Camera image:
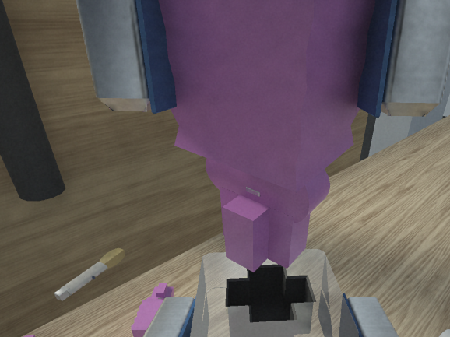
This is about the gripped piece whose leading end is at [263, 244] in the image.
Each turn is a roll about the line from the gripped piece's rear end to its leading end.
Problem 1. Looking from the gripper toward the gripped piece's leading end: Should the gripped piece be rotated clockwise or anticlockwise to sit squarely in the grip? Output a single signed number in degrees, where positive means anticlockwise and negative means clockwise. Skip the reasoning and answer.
+31
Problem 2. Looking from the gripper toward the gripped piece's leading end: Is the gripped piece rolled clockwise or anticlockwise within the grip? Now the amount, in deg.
clockwise, 31°
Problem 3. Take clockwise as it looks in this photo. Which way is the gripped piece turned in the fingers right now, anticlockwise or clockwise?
clockwise
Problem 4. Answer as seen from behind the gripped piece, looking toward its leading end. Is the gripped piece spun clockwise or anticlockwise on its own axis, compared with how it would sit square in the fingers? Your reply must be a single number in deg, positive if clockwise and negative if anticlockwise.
+31
